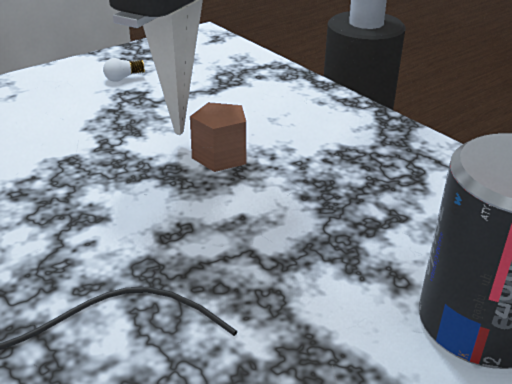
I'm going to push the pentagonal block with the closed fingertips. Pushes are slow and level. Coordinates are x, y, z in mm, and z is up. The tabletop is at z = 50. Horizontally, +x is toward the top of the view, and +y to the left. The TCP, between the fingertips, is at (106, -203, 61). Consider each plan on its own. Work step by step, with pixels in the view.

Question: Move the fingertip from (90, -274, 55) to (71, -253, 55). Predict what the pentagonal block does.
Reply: Center of mass: (220, 136)
Path: (263, 150) to (238, 162)
Looking along the push, its line passes 22 mm left of the center of mass.
Pushing on the left turns it clockwise.
Answer: It slides, and turns clockwise by about 30° (seen from above).

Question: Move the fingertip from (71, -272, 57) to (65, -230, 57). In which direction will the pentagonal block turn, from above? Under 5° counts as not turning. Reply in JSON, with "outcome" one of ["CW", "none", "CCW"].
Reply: Center of mass: (220, 136)
Path: (262, 160) to (208, 164)
Looking along the push, its line passes 21 mm left of the center of mass.
Pushing on the left turns it clockwise.
Answer: {"outcome": "CW"}

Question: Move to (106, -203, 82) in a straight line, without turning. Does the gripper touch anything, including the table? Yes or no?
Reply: Path of the gripper's tip: (179, 133) to (177, 111)
Height above the table: 11 mm to 32 mm
Nothing is in the way.
Answer: No

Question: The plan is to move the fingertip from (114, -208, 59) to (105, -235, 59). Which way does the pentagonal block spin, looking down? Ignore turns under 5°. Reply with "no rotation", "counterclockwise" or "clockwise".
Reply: Center of mass: (220, 136)
Path: (186, 130) to (218, 136)
Looking along the push, its line passes 16 mm left of the center of mass.
Pushing on the left turns it clockwise.
Answer: clockwise

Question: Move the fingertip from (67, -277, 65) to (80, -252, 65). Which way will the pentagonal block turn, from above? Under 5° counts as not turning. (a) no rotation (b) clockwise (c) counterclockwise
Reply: Center of mass: (220, 136)
Path: (268, 153) to (237, 145)
The line of the push goes through the center of mass.
That leaves almost no lever to turn it.
Answer: a

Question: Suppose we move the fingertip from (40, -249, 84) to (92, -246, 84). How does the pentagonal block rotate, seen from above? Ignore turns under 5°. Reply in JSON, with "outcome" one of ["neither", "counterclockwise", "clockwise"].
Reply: Center of mass: (220, 136)
Path: (231, 150) to (229, 117)
Looking along the push, its line passes 8 mm right of the center of mass.
Pushing on the right turns it counterclockwise.
Answer: {"outcome": "counterclockwise"}

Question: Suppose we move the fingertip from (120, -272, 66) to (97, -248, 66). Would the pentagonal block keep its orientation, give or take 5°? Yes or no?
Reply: Center of mass: (220, 136)
Path: (261, 121) to (232, 134)
The line of the push goes through the center of mass.
That leaves almost no lever to turn it.
Answer: Yes

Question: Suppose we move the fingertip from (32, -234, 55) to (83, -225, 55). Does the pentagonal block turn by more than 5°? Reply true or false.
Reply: Center of mass: (220, 136)
Path: (211, 189) to (204, 153)
Looking along the push, its line passes 14 mm left of the center of mass.
Pushing on the left turns it clockwise.
Answer: true
